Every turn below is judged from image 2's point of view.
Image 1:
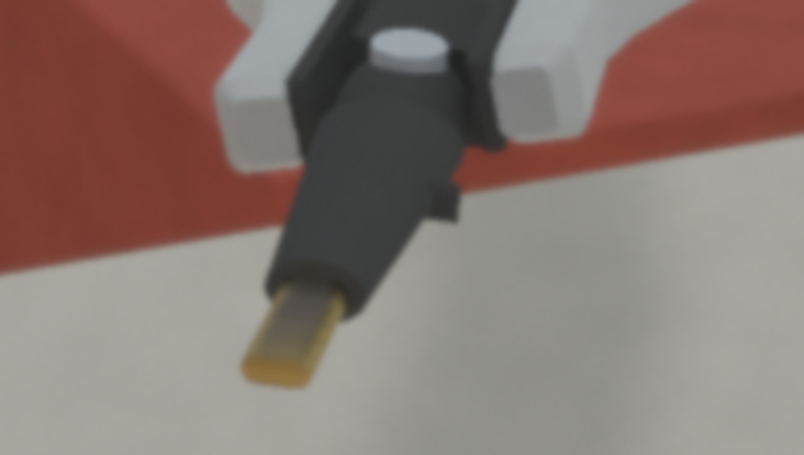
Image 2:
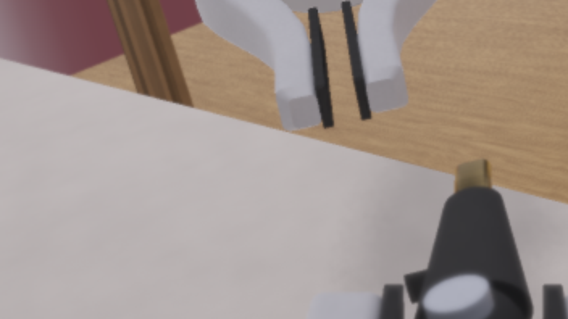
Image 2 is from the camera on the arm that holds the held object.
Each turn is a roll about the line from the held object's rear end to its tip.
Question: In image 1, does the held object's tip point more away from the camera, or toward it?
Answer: toward
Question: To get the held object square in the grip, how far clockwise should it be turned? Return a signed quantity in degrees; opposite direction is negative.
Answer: +15
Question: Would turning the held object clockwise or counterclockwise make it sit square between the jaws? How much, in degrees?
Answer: clockwise, 15 deg
